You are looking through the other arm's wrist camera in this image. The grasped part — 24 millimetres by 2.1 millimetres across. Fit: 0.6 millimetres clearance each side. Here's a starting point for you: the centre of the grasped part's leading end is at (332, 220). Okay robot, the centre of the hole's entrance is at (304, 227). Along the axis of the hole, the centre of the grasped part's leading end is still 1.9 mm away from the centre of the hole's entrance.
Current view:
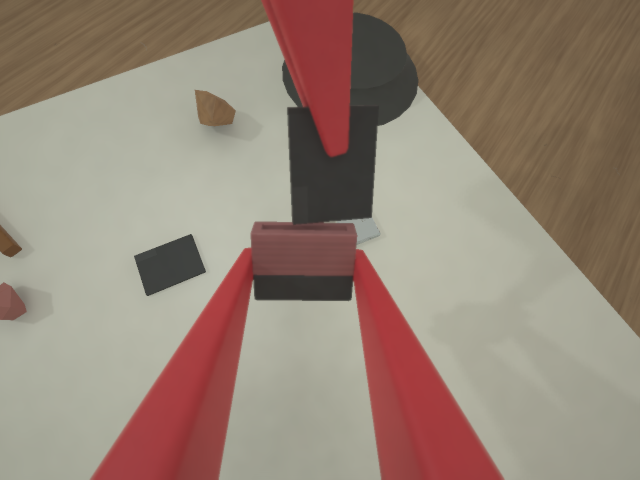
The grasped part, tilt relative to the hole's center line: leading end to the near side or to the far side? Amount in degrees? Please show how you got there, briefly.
Leading end at (332, 220)
10 mm back along its center line: (332, 188)
If it were straight, that would be at (334, 188)
The difference has a component of 0.1 px to the far side
At about 1.13 px/mm, that's 0.1 / 1.13 = 0.1 mm
Its rear end leans asin(0.1 / 10) = 1° that way, so its leading end points to the near side
So: 1° to the near side
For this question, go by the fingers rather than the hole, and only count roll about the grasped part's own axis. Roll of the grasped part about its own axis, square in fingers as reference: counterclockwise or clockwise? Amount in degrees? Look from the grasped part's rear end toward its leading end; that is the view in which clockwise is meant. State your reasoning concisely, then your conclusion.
Across its leading end, its midline runs from (292, 223) to (370, 216)
Square in the fingers, that would run from (293, 225) to (369, 215)
So it's rolled about 5° clockwise
So: 5° clockwise
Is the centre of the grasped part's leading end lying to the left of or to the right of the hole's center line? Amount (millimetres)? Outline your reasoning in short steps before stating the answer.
Leading end at (332, 220), hole at (304, 227)
Gap along the axis ≈ 1.9 mm
Pushed straight in, it lands at (332, 226)
Its miss has a component of 27.7 px right
Scale that way ≈ 3.35 px/mm
Offset = 27.7 / 3.35 = 8.3 mm
So: 8.3 mm right
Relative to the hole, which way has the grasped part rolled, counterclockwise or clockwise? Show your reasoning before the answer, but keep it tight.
Across its leading end, its midline runs from (292, 223) to (370, 216)
Matched to the hole, that would run from (292, 221) to (372, 219)
So it's rolled about 10° counterclockwise
So: counterclockwise
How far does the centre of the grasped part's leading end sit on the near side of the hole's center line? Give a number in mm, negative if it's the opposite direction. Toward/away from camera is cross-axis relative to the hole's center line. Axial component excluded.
-1.9
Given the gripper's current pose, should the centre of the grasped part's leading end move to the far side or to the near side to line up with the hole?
near side
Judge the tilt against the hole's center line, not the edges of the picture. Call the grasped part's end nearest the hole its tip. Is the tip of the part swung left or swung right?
It's swung right.
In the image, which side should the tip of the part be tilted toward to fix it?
Left
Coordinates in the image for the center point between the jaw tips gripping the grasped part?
(333, 150)
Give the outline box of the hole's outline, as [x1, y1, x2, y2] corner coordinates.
[260, 224, 347, 230]
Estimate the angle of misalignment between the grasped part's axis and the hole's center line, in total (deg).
2
